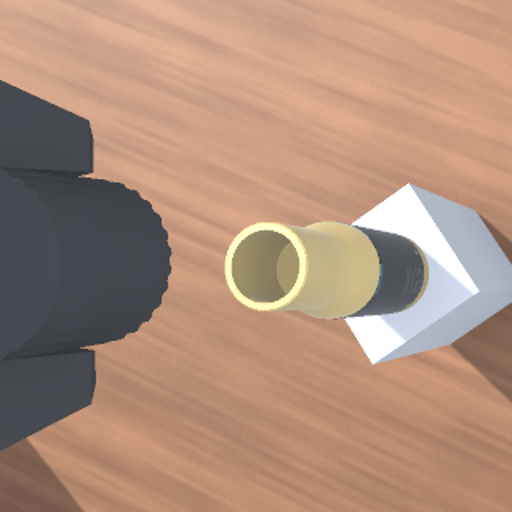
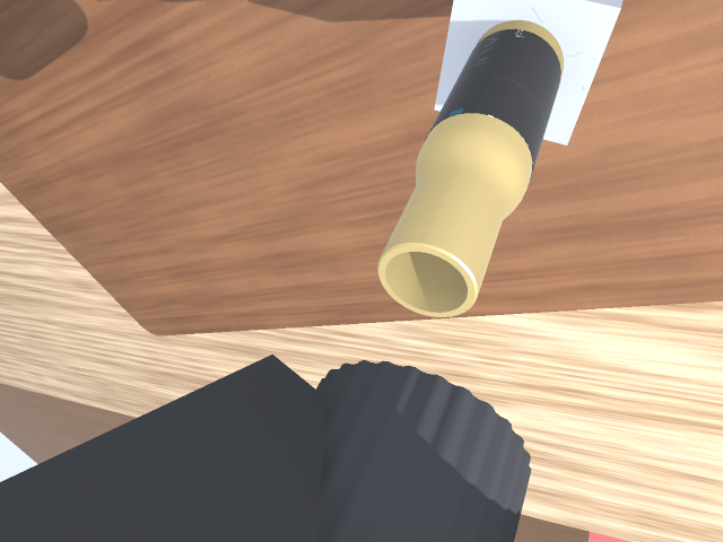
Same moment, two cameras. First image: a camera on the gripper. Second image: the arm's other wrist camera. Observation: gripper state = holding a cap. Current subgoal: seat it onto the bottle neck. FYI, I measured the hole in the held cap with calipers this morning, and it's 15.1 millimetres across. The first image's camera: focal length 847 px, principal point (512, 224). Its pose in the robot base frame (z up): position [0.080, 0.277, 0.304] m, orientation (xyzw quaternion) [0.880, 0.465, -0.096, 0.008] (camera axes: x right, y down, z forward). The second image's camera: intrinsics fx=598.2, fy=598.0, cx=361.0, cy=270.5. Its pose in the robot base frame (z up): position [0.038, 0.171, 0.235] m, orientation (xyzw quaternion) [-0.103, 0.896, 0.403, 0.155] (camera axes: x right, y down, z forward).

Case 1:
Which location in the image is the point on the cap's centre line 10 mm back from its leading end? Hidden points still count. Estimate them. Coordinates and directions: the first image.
(38, 262)

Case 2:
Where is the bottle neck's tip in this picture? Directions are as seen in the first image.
(265, 266)

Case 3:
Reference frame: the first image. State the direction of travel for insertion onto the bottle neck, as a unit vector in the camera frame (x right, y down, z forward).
[0.18, 0.07, 0.98]

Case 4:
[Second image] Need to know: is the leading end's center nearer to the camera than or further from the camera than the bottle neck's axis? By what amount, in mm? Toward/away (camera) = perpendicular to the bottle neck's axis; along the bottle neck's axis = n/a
9 mm nearer

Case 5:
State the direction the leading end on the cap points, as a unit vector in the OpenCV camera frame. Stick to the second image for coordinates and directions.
[0.39, -0.66, 0.64]

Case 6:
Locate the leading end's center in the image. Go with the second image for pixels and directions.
(418, 435)

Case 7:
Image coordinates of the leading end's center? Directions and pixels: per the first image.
(97, 261)

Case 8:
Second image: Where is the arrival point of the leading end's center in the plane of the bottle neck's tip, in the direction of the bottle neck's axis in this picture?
(481, 253)

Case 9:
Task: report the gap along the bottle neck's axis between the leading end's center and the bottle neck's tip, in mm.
25

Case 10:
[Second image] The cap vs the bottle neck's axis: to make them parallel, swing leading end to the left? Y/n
yes

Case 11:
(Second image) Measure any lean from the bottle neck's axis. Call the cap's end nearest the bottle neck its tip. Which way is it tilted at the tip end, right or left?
right

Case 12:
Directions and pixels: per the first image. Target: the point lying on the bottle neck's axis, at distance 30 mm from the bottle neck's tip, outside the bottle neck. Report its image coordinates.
(145, 259)

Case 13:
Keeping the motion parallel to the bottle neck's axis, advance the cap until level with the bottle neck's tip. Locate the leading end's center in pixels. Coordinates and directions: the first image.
(203, 266)

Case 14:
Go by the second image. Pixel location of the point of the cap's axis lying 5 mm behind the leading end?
(398, 484)

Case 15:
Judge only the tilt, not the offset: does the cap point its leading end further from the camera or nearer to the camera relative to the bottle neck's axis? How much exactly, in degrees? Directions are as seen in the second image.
1° further

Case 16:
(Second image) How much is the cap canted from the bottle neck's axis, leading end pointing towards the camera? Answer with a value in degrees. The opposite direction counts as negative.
-1

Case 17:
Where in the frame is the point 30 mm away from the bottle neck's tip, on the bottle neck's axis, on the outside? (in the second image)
(335, 498)

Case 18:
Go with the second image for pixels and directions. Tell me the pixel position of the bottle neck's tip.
(425, 283)

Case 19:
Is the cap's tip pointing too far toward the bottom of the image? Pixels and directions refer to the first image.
No

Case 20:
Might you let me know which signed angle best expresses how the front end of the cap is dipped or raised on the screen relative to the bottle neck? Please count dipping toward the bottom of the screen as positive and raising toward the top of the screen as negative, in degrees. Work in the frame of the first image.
-3°
